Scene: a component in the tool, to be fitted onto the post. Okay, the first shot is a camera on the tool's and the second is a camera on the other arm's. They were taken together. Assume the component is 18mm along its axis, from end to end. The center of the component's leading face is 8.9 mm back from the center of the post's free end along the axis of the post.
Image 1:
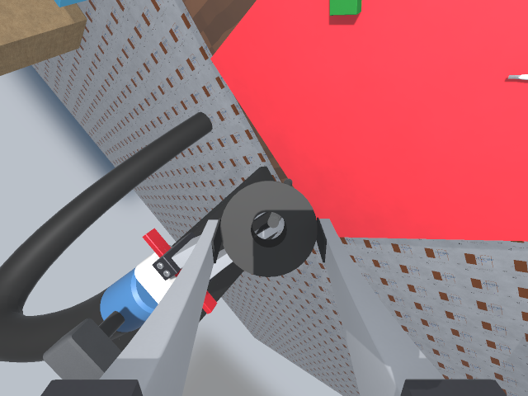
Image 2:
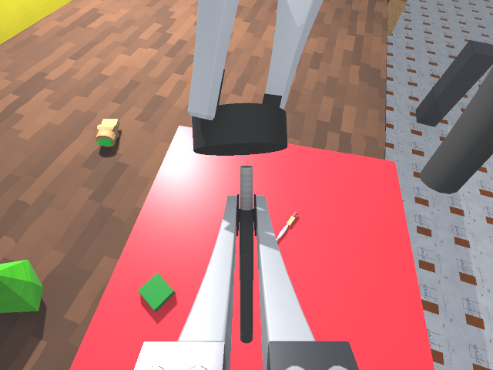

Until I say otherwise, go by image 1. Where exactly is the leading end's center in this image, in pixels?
(268, 223)

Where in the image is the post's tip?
(273, 222)

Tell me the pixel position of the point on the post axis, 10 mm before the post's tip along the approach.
(270, 228)

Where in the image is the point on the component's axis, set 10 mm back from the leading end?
(268, 226)

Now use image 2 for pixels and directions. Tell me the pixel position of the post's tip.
(246, 166)

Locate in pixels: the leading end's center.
(240, 150)

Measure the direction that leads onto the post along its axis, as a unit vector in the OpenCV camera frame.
[0.00, 0.97, 0.26]

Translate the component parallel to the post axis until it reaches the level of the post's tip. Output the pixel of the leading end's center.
(240, 166)

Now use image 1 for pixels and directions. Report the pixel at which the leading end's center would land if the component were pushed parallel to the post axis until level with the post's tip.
(270, 218)

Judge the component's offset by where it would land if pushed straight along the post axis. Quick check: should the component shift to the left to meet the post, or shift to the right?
It should shift to the right.

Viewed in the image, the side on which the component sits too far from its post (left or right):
Left

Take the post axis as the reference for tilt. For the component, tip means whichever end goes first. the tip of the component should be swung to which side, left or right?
right

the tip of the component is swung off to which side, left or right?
left

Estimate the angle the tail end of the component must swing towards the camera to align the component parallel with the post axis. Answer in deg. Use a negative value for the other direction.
-14

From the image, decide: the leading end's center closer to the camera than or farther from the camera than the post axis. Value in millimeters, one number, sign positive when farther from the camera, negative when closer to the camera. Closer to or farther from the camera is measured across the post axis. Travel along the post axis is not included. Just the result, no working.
-1.9

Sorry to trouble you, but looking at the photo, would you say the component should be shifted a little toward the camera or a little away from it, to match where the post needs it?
away

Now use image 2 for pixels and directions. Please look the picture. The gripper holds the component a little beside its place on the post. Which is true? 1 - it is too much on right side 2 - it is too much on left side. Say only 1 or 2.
2

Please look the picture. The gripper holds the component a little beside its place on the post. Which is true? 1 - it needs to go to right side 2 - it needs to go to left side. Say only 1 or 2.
1
